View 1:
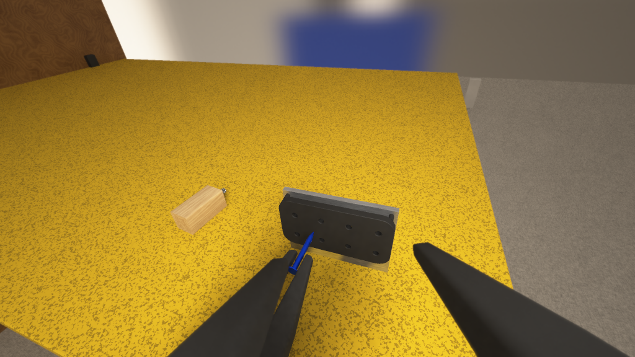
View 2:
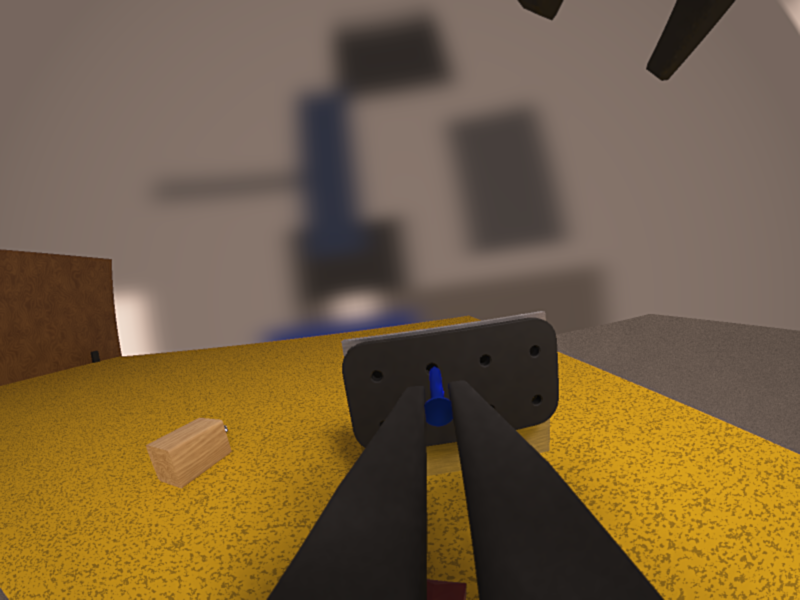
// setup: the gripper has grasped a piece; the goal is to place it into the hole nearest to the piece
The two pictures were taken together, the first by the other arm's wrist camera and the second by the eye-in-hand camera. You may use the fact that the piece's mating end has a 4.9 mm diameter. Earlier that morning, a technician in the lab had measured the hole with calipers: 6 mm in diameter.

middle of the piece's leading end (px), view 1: (313,231)
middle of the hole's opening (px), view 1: (320,221)
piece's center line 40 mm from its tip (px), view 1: (294,267)
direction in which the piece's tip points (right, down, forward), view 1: [0.39, -0.63, 0.67]
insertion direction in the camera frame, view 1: [0.33, -0.56, 0.76]
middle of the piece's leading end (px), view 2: (434,367)
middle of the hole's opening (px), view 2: (431,369)
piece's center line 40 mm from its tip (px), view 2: (438,406)
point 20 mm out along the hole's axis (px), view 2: (435,379)
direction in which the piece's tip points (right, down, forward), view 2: [0.07, -0.14, 0.99]
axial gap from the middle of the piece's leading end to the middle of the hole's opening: 21.8 mm
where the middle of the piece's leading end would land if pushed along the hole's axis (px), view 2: (430,357)
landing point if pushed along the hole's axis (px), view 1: (320,216)
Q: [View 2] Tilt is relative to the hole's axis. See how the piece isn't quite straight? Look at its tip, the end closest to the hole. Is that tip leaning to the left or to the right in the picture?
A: Right
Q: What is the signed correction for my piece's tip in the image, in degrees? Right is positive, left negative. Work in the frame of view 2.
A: -3°
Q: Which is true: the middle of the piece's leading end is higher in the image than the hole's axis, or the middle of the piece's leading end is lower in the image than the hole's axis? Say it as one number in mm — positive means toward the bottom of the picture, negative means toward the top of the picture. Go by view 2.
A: -6.6
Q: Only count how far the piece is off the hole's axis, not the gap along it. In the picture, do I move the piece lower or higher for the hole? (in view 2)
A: Move it lower in the picture.
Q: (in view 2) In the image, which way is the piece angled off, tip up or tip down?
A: Tip up
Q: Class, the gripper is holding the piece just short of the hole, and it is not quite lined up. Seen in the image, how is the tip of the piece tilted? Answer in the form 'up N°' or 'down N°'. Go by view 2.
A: up 6°
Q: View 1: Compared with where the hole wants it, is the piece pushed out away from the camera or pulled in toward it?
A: Pulled in
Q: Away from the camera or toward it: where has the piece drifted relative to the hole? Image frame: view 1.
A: Toward it
